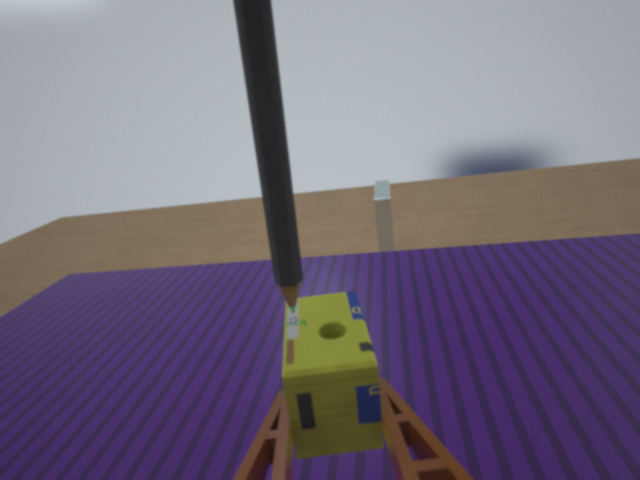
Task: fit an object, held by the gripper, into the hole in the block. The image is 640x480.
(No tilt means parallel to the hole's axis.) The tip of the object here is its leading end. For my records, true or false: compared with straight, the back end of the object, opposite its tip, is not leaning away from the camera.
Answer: True

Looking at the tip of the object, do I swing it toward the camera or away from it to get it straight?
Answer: Toward

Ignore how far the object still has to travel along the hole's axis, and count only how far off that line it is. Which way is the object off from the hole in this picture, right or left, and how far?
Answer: Left, 10 mm

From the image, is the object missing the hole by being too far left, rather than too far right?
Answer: Yes

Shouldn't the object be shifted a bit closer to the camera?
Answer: No

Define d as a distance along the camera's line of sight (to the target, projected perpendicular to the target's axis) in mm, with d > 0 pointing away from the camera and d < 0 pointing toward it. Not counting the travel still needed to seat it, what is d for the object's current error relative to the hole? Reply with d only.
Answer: -2

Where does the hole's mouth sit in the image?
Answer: (332, 330)

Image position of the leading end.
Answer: (293, 312)

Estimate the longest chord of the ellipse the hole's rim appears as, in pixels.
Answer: 28 px

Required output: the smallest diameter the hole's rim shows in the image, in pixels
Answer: 16 px

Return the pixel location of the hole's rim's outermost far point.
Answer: (330, 322)

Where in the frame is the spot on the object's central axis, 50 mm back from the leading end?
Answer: (269, 129)

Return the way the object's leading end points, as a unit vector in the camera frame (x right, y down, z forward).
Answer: [0.08, 0.92, 0.39]

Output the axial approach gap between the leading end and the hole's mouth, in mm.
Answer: 9 mm

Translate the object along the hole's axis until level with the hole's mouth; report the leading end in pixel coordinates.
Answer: (297, 338)
